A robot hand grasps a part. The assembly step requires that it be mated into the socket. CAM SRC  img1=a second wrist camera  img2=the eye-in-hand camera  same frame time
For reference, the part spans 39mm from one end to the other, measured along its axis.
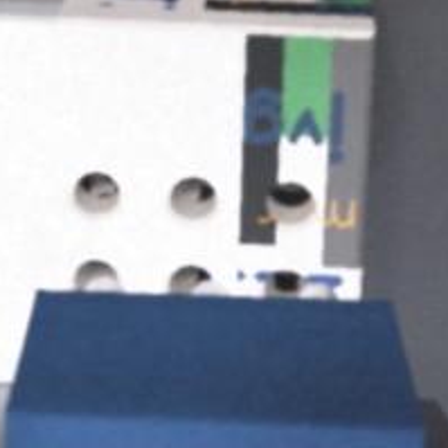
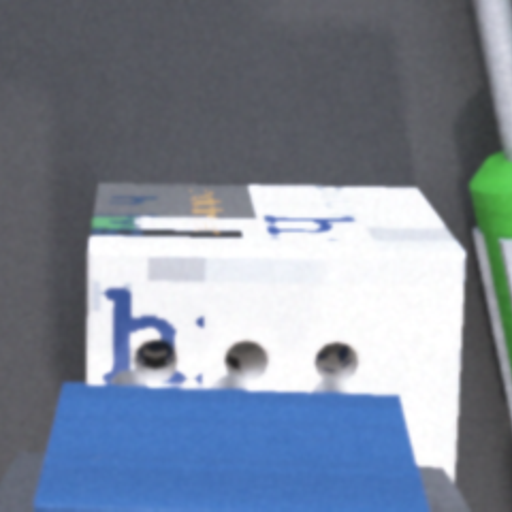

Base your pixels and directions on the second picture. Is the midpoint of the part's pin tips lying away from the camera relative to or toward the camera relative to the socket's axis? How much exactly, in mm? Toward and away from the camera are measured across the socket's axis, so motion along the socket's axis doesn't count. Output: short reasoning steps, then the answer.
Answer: The second picture: leading end at x=228, y=438, socket at x=245, y=407
The first picture: leading end at x=210, y=349, socket at x=192, y=244
Let g be the gap along the axis, d the offset away from the second picture's camera, and s the offset to the right in the second picture
s ≈ -2.7 mm
In the second picture it looks 3.2 mm out along the axis: 0.37 g + 0.93 d + 0.02 s = 3.2
In the first picture it looks 11.2 mm out along the axis: 0.46 g - 0.85 d + 0.23 s = 11.2
Solving: g = 18.5 mm, d = -3.9 mm
=> toward, 3.9 mm
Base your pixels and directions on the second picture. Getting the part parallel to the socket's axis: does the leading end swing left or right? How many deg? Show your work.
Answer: Leading end at x=228, y=438
10 mm back along its center line: x=228, y=480
If it were straight, that would be at x=232, y=474
The difference has a component of 5.5 px left
At about 8.83 px/mm, that's 5.5 / 8.83 = 0.6 mm
Its back end leans asin(0.6 / 10) = 3° that way, so its leading end points right
=> left, 3°
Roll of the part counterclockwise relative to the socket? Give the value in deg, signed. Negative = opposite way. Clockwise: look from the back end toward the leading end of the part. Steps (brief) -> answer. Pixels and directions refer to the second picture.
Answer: Across its leading end, its midline runs from x=114, y=434 to x=342, y=442
Matched to the socket, that would run from x=114, y=434 to x=342, y=442
So it's rolled about 0°
=> 0
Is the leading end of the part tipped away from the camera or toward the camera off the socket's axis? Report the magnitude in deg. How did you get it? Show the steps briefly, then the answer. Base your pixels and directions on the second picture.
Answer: If it were straight, the part would be seen about 23° from end-on
It's seen about 27° from end-on
Its back end leans 27 - 23 = 4° away from the camera, so its leading end points toward the camera
=> toward, 4°
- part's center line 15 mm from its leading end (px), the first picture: x=210, y=416
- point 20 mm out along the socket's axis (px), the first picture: x=180, y=328
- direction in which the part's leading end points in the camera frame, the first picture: [0.02, -0.20, 0.98]
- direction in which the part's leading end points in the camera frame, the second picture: [0.02, -0.20, 0.98]
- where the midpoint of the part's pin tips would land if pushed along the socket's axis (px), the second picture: x=221, y=382
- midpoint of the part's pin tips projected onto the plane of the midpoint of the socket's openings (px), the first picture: x=217, y=270
